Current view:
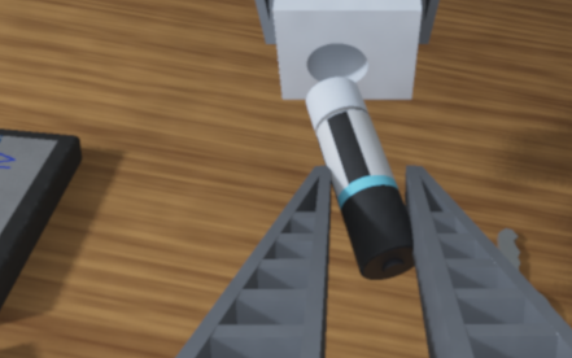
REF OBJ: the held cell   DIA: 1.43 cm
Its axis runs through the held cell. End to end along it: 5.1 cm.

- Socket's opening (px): [337, 65]
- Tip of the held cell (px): [332, 95]
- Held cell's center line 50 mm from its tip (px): [392, 264]
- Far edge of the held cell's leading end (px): [332, 113]
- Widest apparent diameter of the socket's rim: 61 px
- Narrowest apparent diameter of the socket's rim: 42 px
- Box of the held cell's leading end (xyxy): [305, 76, 358, 113]
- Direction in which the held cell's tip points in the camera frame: [-0.28, -0.71, 0.65]
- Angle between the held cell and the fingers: 33 degrees
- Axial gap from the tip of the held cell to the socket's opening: 12 mm
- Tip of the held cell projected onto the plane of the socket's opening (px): [333, 62]
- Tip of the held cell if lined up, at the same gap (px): [337, 98]
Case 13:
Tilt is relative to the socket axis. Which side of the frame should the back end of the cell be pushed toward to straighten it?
Left
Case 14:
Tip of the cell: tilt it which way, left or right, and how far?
16° to the right
